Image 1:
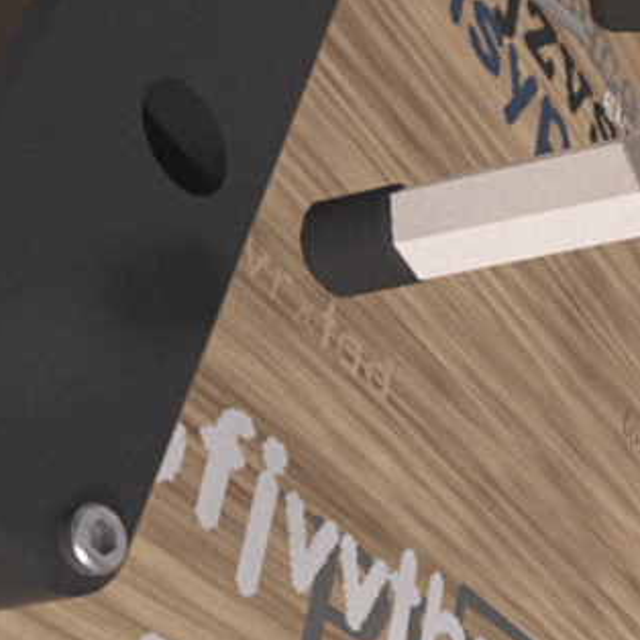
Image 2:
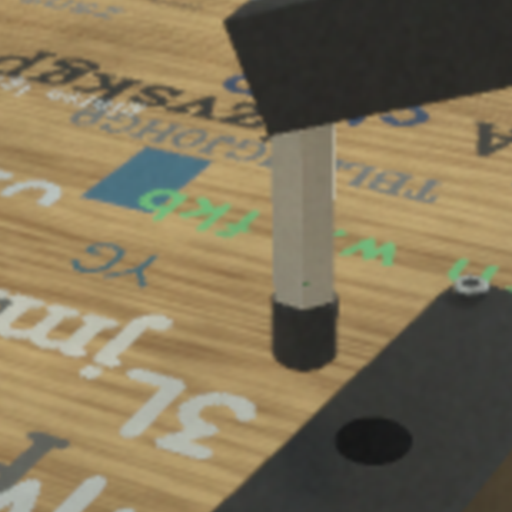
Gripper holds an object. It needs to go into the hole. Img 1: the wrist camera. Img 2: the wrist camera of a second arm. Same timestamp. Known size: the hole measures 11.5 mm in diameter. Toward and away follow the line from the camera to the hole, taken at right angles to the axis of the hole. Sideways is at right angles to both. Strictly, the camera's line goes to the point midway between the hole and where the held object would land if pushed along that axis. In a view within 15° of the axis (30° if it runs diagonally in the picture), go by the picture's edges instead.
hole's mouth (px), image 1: (185, 137)
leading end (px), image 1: (324, 251)
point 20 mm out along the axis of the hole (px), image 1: (356, 86)
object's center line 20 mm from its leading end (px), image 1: (493, 215)
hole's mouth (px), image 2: (373, 440)
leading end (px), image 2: (304, 357)
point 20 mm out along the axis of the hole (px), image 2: (375, 326)
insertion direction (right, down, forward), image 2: [-0.02, 0.82, 0.57]
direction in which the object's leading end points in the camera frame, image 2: [-0.03, 0.84, 0.54]
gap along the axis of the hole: 7.5 mm
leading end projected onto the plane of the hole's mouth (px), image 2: (305, 398)
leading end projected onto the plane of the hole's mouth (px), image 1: (265, 266)
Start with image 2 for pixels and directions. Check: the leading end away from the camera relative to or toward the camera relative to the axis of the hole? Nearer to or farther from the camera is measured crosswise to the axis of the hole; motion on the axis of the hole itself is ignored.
away
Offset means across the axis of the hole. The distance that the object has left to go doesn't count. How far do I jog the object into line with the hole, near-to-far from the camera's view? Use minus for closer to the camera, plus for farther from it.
-10.5 mm
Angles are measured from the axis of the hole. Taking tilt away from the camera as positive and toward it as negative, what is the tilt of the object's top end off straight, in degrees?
+2°
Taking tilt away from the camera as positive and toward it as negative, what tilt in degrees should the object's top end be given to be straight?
-2°
